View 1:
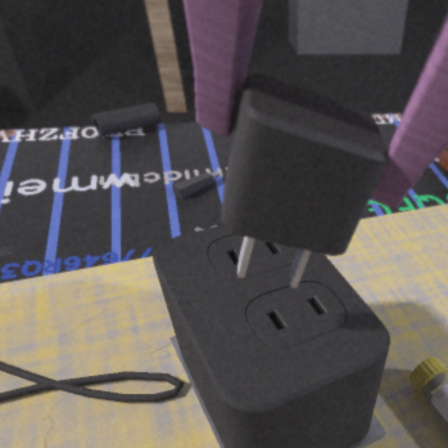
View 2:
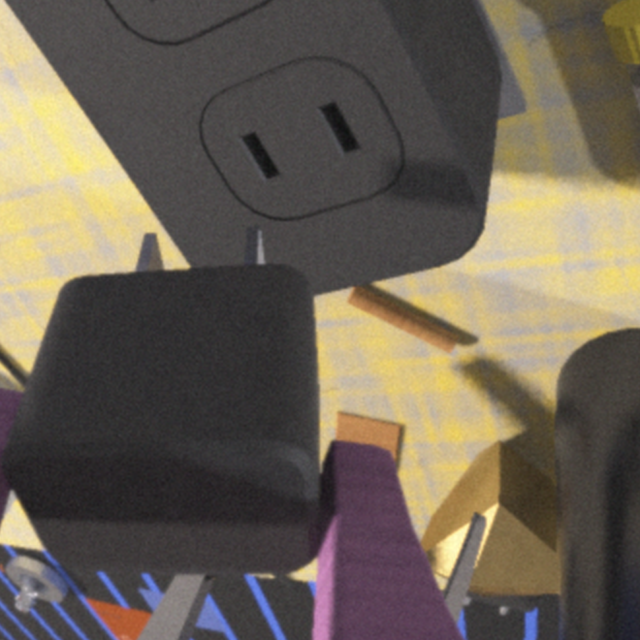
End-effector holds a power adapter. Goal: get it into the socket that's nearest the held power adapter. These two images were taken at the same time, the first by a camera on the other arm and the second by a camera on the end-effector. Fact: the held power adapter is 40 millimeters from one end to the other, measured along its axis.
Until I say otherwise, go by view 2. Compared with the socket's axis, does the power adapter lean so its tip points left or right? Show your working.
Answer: Tip at [205, 248]
30 mm back along its center line: [177, 433]
If it were straight, that would be at [97, 427]
The difference has a component of 71.5 px right
At about 10.23 px/mm, that's 71.5 / 10.23 = 7.0 mm
Its tail end leans asin(7.0 / 30) = 13° that way, so its tip points left
Answer: Left
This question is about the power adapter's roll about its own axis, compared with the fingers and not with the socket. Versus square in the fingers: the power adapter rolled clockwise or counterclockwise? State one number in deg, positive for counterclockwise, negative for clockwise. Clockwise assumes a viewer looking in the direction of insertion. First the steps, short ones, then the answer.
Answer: Across its tip, its midline runs from [149, 252] to [262, 244]
Square in the fingers, that would run from [148, 239] to [261, 256]
So it's rolled about 15° counterclockwise
Answer: 15
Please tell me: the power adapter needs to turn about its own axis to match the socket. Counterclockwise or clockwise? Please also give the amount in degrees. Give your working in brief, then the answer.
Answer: Across its tip, its midline runs from [149, 252] to [262, 244]
Matched to the socket, that would run from [158, 269] to [254, 225]
So it's rolled about 24° clockwise
Answer: 24° counterclockwise
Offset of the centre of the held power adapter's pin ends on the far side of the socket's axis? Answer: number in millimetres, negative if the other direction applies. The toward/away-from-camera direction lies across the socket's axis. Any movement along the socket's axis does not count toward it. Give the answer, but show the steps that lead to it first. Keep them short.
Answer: View 2: tip at [205, 248], socket at [298, 144]
View 1: tip at [267, 275], socket at [296, 312]
Let g be the gap along the axis, d the offset away from view 2's camera, and s the offset to the right in view 2
s ≈ -3.8 mm
In view 2 it looks 16.8 mm out along the axis: 0.55 g + 0.83 d + 0.03 s = 16.8
In view 1 it looks 8.9 mm out along the axis: 0.7 g - 0.63 d - 0.34 s = 8.9
Solving: g = 18.3 mm, d = 8.3 mm
Answer: 8.3
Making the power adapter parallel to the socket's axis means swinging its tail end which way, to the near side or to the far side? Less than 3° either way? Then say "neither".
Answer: Far side
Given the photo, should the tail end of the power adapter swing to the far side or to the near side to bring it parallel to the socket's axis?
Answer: Far side
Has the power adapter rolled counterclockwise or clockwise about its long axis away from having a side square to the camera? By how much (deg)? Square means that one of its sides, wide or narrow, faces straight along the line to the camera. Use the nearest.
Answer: 15° counterclockwise
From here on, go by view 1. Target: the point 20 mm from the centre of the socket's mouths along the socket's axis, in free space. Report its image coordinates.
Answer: [297, 256]
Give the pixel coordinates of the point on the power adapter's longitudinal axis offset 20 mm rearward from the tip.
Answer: [289, 206]
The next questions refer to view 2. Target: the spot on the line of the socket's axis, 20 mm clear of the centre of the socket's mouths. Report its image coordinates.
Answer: [253, 228]
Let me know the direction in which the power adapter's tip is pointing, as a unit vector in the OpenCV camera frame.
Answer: [0.14, -0.67, 0.73]
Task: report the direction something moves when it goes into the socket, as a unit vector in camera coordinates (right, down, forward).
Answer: [0.40, -0.66, 0.64]
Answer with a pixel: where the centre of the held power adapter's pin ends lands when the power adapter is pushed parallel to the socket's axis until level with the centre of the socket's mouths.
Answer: [251, 171]
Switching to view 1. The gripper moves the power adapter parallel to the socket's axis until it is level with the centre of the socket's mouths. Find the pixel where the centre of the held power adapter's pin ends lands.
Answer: [270, 325]
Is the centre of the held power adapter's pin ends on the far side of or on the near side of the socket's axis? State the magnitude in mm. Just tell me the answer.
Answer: 5.1 mm to the near side
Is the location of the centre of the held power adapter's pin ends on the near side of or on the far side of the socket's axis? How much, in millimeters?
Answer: 5.1 mm to the near side
